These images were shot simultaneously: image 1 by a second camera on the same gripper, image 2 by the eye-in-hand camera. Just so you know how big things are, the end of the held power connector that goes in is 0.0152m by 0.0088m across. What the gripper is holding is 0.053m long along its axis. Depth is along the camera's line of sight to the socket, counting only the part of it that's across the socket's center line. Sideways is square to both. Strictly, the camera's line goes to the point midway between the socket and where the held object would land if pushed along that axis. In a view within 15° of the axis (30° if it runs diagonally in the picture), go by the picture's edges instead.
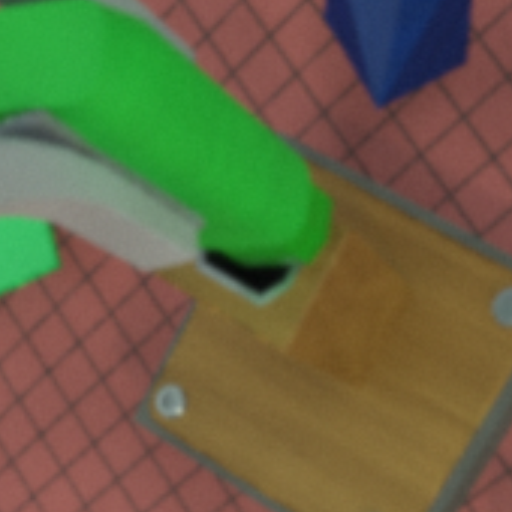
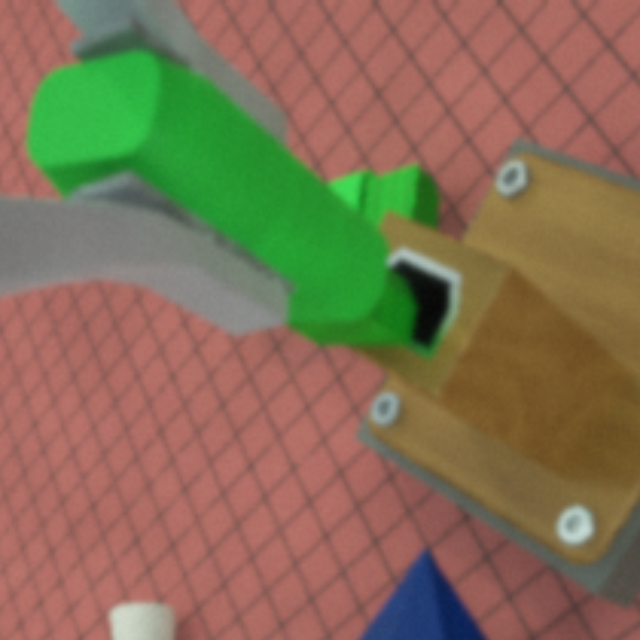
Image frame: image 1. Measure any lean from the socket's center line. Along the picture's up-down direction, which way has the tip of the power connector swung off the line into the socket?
Downward
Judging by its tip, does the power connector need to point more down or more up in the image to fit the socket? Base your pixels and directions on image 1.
up
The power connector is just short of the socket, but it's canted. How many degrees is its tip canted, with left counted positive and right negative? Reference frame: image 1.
-7°
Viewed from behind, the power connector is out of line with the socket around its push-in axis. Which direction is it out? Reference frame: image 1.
Counterclockwise
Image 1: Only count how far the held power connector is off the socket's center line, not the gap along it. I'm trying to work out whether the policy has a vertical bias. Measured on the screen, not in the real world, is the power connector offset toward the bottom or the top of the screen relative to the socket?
Top
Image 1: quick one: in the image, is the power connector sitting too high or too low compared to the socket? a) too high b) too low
a
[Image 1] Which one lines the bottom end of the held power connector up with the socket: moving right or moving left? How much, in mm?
Left, 6.0 mm
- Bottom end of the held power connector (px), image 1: (282, 234)
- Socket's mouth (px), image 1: (246, 251)
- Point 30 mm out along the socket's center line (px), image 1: (148, 184)
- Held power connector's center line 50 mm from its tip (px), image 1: (52, 72)
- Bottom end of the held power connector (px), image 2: (369, 315)
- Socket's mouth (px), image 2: (409, 300)
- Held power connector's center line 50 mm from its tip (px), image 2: (114, 128)
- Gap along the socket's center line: 1.2 mm
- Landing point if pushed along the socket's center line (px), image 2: (374, 318)
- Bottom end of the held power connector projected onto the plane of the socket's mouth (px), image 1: (285, 236)
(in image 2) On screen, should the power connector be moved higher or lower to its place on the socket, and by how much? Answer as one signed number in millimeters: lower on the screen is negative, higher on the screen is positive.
+4.7 mm
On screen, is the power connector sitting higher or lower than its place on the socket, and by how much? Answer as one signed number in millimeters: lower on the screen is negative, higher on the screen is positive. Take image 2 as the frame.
-4.7 mm
